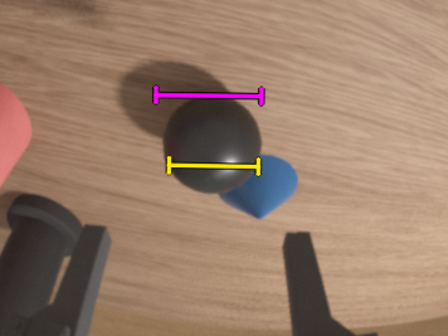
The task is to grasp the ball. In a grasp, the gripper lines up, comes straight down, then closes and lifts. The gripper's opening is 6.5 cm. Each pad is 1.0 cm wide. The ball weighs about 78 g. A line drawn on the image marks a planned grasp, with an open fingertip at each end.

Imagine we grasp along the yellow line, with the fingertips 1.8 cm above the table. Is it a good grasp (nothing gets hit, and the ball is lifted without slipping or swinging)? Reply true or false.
false
